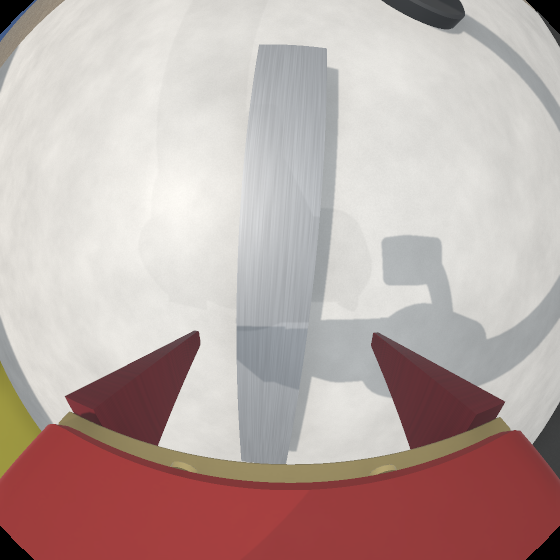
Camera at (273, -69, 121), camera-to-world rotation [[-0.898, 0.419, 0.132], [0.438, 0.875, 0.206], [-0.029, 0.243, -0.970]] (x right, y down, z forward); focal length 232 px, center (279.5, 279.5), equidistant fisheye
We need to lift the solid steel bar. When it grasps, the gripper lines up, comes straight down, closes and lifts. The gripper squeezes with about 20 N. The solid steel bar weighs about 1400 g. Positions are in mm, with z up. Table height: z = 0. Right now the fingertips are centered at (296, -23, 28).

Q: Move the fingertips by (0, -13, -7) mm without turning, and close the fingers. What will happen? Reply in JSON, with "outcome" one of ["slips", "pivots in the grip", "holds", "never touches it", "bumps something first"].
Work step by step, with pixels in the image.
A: Open fingertips: (191, 308) and (359, 310)
Their height above the table: 20 mm
Way in: clear.
Between the pads: nothing. They close 3 mm short of it.
Answer: {"outcome": "never touches it"}

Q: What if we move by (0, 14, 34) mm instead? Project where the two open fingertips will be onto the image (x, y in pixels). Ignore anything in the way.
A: (191, 407) and (406, 405)

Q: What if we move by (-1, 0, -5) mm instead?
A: (204, 332) and (370, 333)
